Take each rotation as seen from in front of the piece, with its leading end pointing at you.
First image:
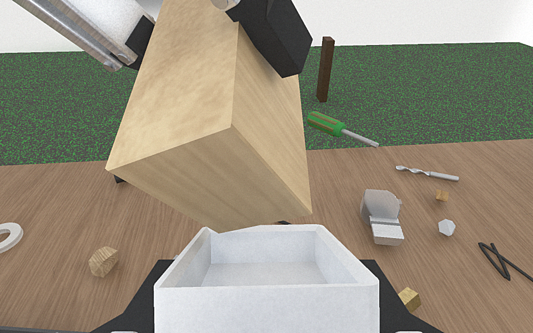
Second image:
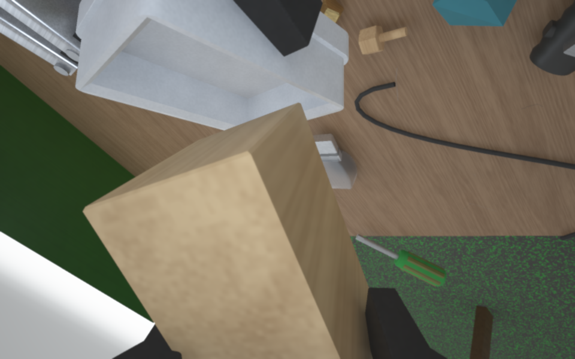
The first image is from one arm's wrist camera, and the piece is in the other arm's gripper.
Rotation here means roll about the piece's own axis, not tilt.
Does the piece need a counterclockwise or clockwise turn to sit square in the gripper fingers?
counterclockwise

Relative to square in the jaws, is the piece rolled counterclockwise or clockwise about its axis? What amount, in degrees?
clockwise, 11°
